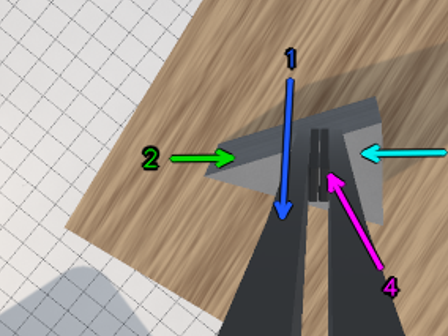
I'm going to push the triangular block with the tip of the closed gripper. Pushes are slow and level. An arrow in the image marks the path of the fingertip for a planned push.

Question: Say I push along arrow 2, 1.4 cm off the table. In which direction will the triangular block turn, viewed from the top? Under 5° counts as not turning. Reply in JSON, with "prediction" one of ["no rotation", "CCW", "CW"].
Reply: {"prediction": "no rotation"}
